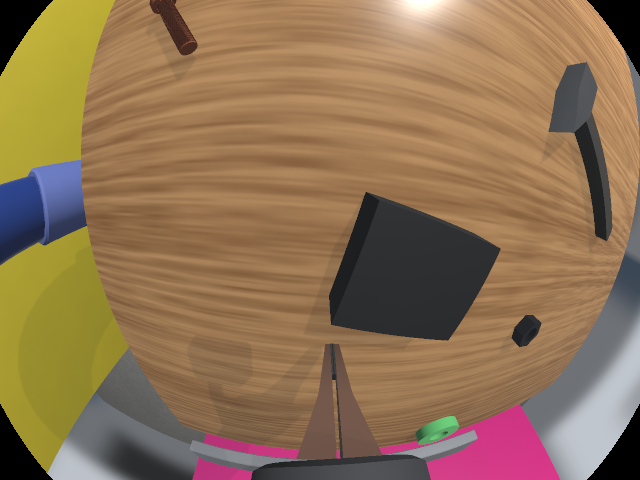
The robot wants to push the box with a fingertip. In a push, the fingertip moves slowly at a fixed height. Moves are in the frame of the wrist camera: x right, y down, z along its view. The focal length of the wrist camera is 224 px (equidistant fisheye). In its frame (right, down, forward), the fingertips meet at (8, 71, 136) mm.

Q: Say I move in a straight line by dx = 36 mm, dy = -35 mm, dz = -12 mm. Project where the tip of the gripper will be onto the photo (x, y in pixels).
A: (393, 300)

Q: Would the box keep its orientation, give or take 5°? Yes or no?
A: Yes

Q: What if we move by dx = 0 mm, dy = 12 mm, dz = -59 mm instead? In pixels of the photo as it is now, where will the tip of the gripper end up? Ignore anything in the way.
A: (337, 423)

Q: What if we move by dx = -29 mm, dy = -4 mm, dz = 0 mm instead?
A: (288, 341)
